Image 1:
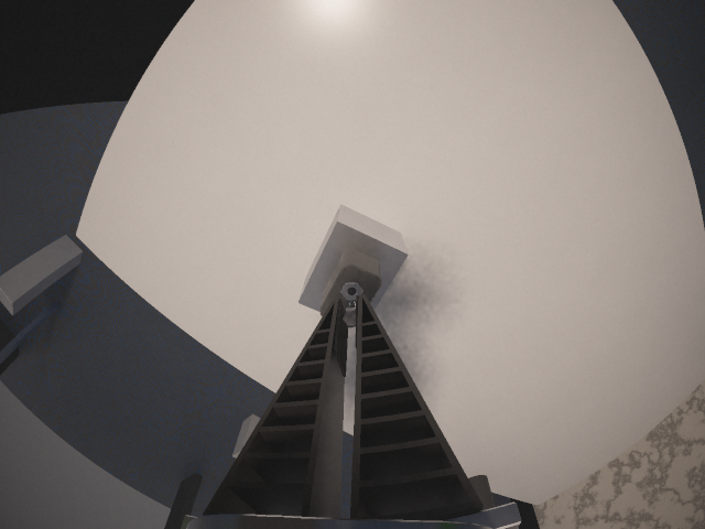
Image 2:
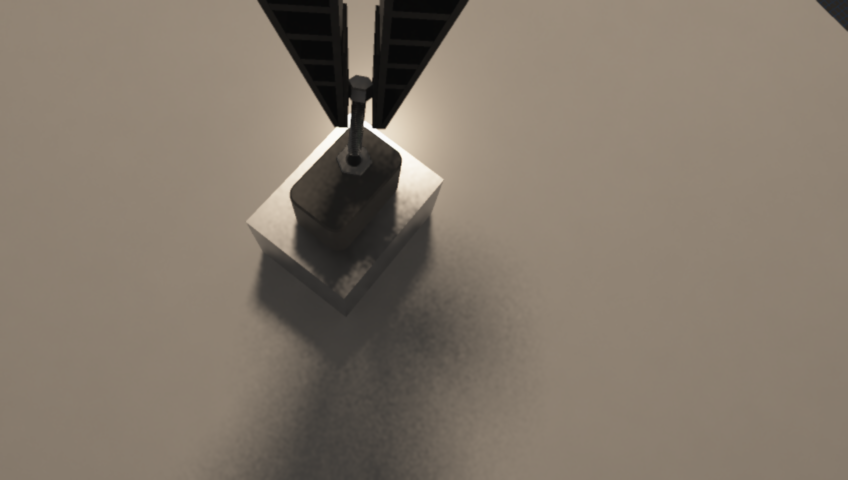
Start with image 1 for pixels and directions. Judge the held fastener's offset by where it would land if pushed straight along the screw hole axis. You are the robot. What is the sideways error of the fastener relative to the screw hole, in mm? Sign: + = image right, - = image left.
+1 mm

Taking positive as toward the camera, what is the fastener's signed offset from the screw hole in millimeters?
-2 mm

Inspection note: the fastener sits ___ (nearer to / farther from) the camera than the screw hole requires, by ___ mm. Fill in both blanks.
Farther from, 2 mm

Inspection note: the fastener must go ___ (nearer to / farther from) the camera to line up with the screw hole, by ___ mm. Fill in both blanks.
Nearer to, 2 mm

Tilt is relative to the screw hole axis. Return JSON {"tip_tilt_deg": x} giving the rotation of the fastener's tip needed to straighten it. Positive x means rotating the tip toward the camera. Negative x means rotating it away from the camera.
{"tip_tilt_deg": 20.7}
